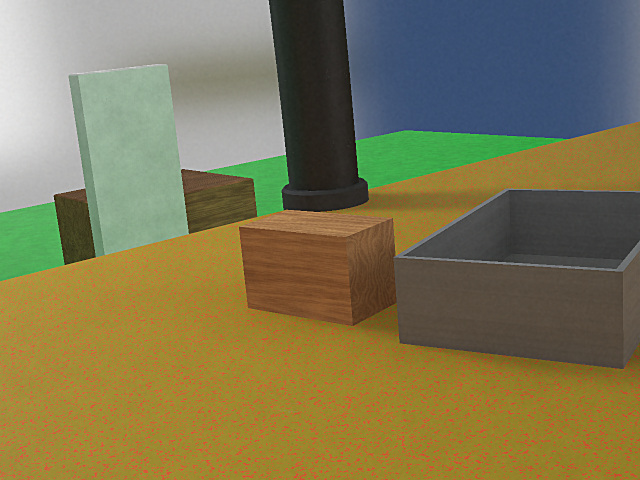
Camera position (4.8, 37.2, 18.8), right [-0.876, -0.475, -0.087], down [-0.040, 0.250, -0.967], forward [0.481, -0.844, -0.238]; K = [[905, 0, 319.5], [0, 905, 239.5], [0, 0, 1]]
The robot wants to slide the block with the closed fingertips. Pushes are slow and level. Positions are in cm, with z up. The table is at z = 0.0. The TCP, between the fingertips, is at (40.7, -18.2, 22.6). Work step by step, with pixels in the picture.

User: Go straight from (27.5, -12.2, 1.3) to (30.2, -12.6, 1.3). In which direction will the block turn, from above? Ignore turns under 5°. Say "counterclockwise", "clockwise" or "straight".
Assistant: Center of mass: (318, 264)
Path: (400, 297) to (364, 292)
The line of the push goes through the center of mass.
That leaves almost no lever to turn it.
Answer: straight
